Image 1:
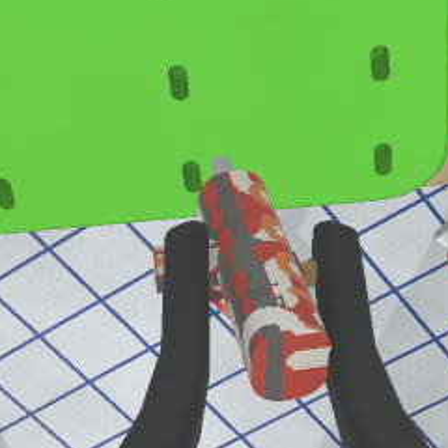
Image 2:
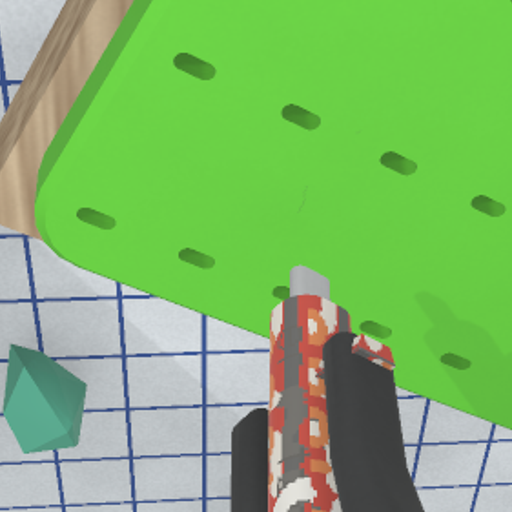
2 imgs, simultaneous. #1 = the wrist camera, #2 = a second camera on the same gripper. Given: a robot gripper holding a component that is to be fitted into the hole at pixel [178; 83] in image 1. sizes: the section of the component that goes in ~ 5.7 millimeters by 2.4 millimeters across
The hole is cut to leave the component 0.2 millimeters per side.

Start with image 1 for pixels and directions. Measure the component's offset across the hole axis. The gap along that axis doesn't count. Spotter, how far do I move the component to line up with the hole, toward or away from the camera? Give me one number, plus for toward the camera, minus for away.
-2 mm
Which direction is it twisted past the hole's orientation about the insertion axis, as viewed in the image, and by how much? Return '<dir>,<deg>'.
clockwise,6
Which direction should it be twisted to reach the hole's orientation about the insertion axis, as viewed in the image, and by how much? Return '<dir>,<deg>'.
counterclockwise,6
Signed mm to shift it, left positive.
6 mm
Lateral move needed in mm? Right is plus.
-6 mm
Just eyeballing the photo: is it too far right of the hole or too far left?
It's too far right.
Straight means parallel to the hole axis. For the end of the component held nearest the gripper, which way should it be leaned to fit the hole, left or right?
left
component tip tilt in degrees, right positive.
-11
